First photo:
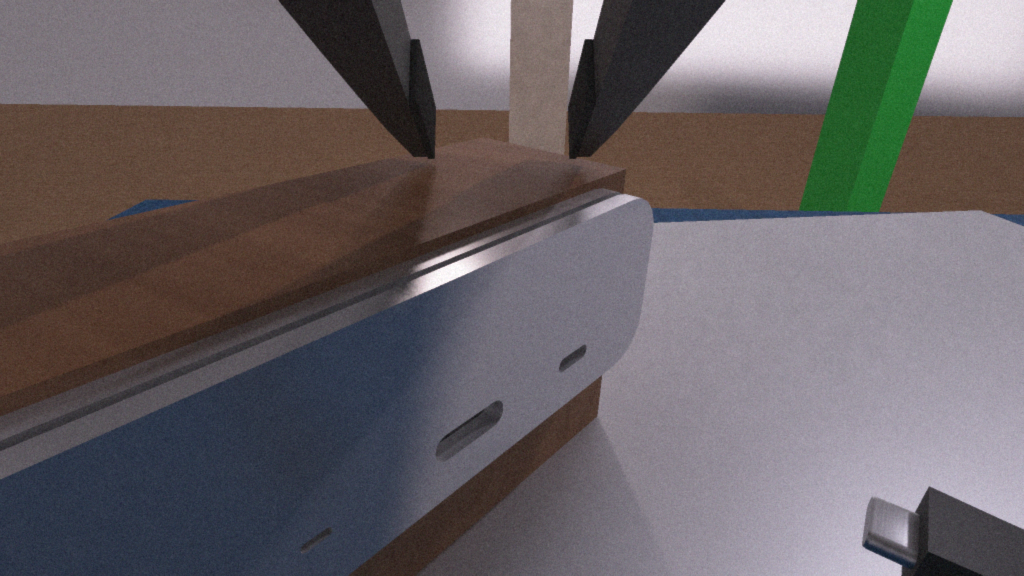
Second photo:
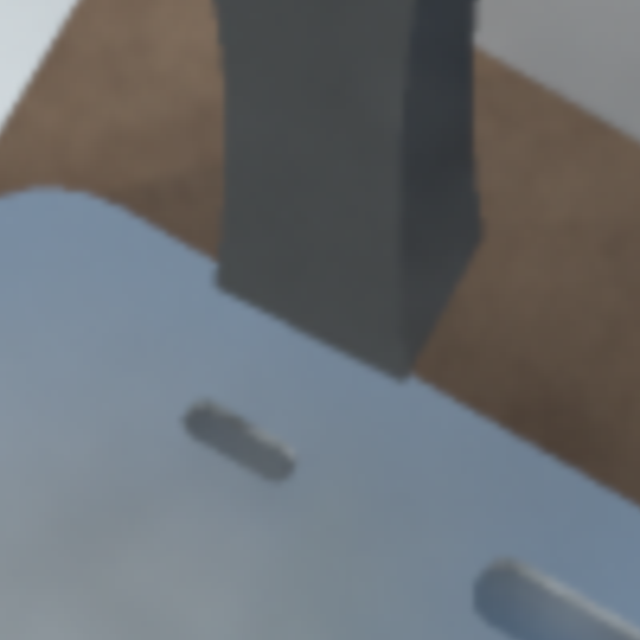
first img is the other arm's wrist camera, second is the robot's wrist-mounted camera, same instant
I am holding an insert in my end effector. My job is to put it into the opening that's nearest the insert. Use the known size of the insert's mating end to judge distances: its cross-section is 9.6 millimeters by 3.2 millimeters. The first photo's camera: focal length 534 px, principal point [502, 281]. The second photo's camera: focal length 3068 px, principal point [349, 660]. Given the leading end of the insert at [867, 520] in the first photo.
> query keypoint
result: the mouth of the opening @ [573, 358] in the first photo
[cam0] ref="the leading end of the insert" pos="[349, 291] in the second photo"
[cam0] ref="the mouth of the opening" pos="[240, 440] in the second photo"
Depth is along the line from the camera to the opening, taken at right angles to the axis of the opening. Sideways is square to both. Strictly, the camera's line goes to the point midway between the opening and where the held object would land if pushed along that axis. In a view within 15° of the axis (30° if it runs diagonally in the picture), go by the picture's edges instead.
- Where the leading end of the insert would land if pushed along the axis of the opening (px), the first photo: [566, 364]
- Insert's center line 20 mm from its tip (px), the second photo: [349, 184]
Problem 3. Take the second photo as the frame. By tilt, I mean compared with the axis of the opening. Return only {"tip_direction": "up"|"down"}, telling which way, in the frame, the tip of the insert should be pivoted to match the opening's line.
{"tip_direction": "up"}
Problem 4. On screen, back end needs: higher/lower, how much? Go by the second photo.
Lower, 4°
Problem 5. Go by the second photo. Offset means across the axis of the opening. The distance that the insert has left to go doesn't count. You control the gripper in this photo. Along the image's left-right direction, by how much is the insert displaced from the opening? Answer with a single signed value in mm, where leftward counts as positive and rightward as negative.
-2 mm
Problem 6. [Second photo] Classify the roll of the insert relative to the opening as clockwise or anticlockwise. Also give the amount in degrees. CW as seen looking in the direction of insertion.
Anticlockwise, 1°
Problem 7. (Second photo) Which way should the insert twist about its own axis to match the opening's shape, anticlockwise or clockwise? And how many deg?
Clockwise, 1°
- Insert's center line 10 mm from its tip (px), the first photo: [950, 556]
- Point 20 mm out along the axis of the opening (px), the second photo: [261, 391]
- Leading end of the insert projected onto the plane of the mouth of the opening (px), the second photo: [268, 451]
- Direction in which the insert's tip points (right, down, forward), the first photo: [-0.81, -0.28, 0.51]
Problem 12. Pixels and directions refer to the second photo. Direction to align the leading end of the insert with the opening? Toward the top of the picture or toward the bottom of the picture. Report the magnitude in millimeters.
Up, 1 mm
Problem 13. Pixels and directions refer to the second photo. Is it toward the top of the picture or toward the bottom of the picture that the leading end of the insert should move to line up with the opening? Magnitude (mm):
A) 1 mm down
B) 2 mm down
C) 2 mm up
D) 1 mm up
D
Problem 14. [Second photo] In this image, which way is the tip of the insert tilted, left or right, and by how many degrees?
Right, 7 degrees
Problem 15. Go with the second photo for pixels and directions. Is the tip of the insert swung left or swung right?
It's swung right.
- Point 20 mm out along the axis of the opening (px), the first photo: [657, 400]
